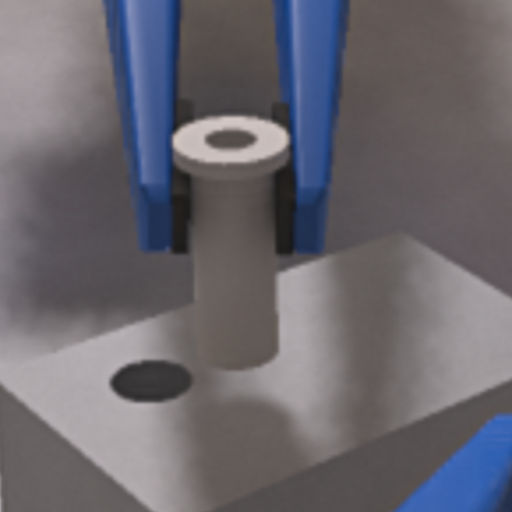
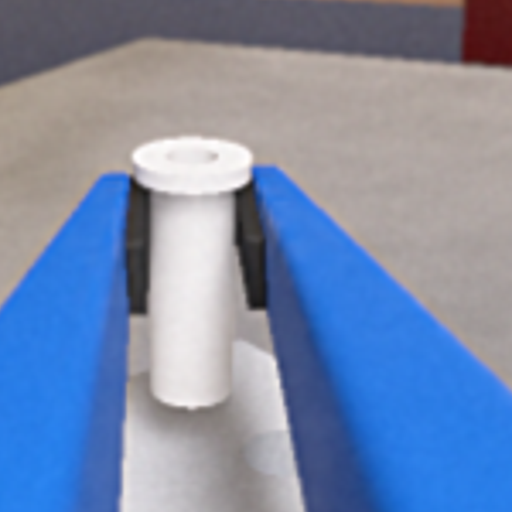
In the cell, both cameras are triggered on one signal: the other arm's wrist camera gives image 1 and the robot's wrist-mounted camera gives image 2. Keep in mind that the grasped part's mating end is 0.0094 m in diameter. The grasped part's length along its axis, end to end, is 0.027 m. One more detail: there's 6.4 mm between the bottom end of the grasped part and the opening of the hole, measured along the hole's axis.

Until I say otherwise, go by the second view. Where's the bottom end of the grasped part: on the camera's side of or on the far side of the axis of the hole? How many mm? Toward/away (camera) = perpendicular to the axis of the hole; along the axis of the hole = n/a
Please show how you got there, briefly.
The second view: tip at (190, 385), hole at (285, 452)
The first view: tip at (238, 350), hole at (151, 381)
Let g be the gap along the axis, d the offset away from the second view's camera, and s the offset to the right in the second view
s ≈ -10.4 mm
In the second view it looks 6.9 mm out along the axis: 0.87 g + 0.5 d + 0.02 s = 6.9
In the first view it looks 3.2 mm out along the axis: 0.84 g - 0.54 d + 0.05 s = 3.2
Solving: g = 6.4 mm, d = 3.1 mm
Answer: far side, 3.1 mm
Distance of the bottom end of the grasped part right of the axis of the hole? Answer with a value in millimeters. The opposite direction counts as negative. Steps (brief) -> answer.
Tip at (190, 385), hole at (285, 452)
Gap along the axis ≈ 6.4 mm
Pushed straight in, it lands at (192, 437)
Its miss has a component of 92.5 px left
Scale that way ≈ 8.89 px/mm
Offset = 92.5 / 8.89 = 10.4 mm
Answer: -10.4
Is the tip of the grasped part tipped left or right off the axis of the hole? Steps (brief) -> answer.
Tip at (190, 385)
20 mm back along its center line: (191, 219)
If it were straight, that would be at (186, 218)
The difference has a component of 5.2 px right
At about 9.12 px/mm, that's 5.2 / 9.12 = 0.6 mm
Its top leans asin(0.6 / 20) = 2° that way, so its tip points left
Answer: left
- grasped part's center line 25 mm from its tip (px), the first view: (231, 158)
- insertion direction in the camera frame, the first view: [-0.10, 0.88, 0.46]
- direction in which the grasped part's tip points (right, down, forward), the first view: [-0.07, 0.89, 0.45]
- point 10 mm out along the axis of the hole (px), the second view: (284, 369)
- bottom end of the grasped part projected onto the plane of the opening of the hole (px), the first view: (238, 395)
